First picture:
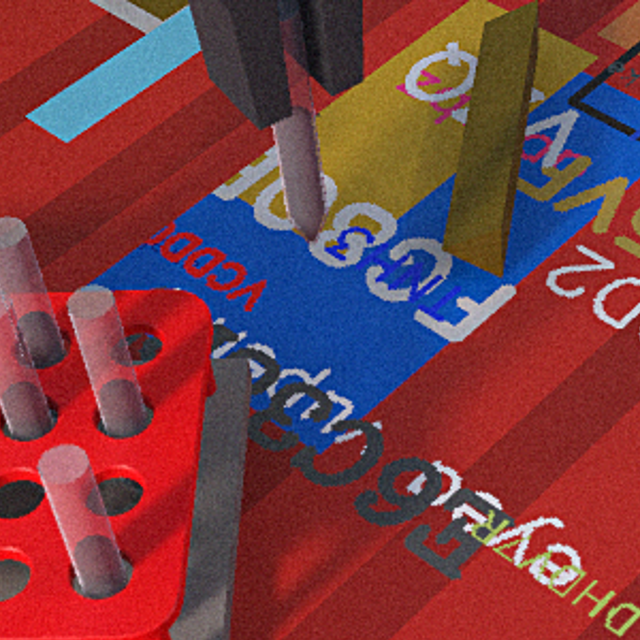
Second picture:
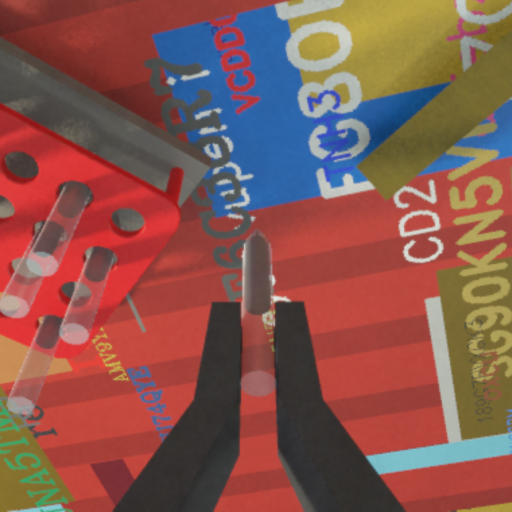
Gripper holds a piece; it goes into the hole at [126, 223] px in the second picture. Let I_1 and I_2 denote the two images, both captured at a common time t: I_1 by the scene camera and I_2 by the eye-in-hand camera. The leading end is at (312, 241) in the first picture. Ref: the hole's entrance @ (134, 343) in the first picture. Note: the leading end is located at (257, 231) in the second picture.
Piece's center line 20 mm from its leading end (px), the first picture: (300, 166)
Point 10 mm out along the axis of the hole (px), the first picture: (124, 309)
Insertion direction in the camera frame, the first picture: [0.04, 0.60, 0.80]
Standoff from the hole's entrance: 4.0 mm
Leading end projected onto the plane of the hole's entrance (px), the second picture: (257, 223)
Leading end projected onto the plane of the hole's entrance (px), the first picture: (314, 254)
